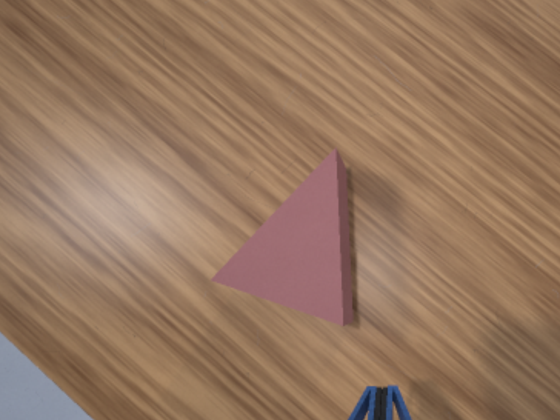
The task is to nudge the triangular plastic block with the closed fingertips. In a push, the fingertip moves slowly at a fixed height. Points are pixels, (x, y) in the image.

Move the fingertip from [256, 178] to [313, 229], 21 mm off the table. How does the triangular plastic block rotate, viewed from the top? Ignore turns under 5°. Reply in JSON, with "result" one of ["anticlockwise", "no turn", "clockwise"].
{"result": "clockwise"}
